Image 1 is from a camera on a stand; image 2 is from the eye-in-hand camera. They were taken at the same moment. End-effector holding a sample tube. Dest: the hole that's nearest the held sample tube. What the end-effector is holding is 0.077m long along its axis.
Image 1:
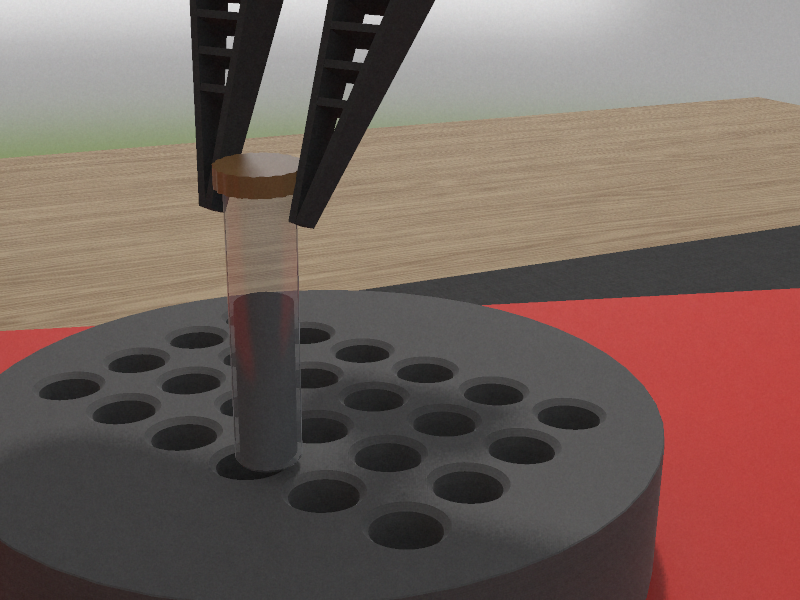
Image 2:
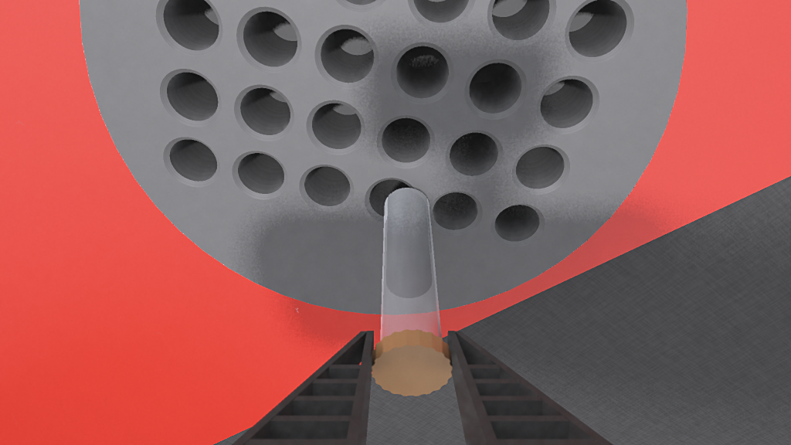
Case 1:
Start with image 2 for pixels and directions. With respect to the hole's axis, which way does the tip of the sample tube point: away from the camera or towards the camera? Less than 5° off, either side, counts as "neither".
neither
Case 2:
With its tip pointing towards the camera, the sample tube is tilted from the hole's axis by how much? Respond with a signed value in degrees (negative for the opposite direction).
2.4
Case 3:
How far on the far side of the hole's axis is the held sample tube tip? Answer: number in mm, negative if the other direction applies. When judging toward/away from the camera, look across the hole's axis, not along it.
-0.2
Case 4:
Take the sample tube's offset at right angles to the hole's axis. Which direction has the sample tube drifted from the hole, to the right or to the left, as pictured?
It has drifted to the right.
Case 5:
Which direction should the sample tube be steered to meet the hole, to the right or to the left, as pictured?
It should be steered to the left.
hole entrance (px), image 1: x=250, y=460
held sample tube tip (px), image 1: x=269, y=456
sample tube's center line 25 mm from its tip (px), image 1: x=265, y=368
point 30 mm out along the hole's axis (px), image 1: x=245, y=352
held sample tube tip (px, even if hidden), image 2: x=406, y=205
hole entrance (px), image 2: x=391, y=201
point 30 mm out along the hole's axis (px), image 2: x=388, y=248
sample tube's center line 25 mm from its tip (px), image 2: x=408, y=246
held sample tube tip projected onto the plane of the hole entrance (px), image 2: x=406, y=201
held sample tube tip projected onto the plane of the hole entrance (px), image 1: x=269, y=465
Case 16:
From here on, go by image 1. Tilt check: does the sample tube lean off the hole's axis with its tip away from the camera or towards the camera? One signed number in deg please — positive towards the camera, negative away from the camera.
-3.1
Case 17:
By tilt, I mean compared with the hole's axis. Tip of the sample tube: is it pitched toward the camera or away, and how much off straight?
Away, 3.1°
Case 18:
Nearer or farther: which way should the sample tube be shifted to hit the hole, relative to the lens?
Farther
